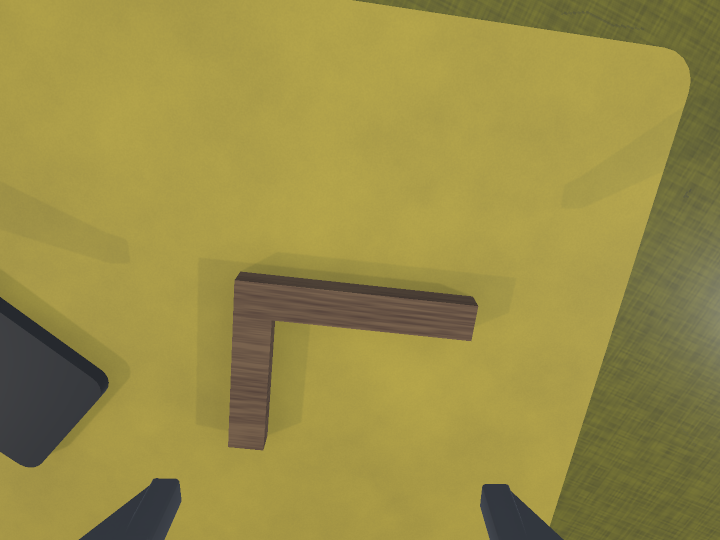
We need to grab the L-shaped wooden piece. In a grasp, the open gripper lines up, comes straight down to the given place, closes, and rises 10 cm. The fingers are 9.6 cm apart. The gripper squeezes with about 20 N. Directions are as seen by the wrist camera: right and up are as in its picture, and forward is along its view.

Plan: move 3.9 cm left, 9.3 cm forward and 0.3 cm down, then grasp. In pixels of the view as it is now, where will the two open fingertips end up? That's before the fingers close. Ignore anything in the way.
(166, 417) and (359, 421)

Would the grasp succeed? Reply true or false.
true

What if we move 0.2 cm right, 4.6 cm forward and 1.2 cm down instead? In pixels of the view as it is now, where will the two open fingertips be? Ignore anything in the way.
(223, 471) and (458, 475)

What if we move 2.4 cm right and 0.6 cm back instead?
(252, 499) and (564, 504)

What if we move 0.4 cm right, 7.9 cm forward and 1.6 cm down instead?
(246, 452) and (449, 456)
